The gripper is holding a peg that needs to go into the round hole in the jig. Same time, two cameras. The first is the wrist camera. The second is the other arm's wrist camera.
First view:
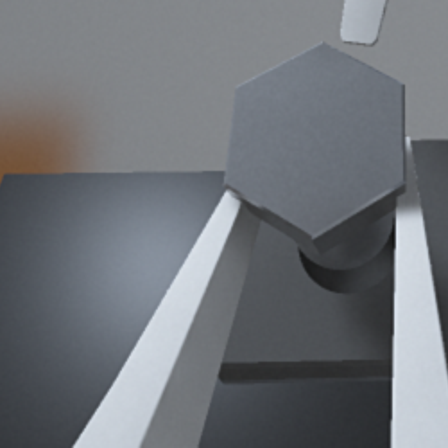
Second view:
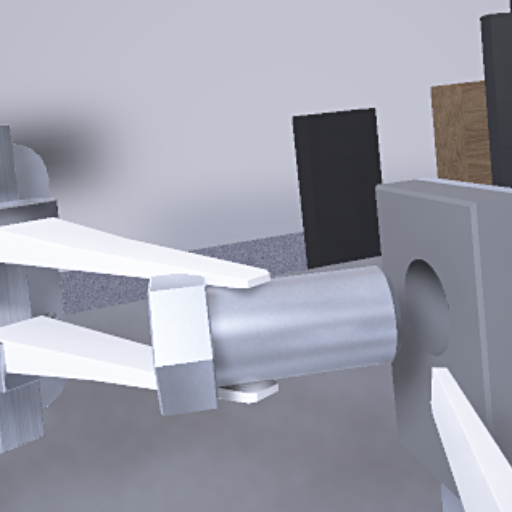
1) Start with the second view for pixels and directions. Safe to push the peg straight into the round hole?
No. Tilt the peg's tail end 3° down in the image and 7° closer to the camera, pivoting on its leading end. Shift the peg 1.9 mm farther from the camera. Then guide it straight in.
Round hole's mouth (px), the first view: (349, 239)
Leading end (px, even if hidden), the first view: (343, 216)
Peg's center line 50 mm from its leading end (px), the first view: (323, 151)
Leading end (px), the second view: (389, 312)
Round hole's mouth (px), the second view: (426, 307)
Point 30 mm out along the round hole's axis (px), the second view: (320, 327)
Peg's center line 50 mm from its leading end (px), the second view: (196, 338)
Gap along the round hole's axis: 11.3 mm
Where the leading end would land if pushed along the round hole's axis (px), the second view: (428, 305)
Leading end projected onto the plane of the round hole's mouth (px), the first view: (345, 233)
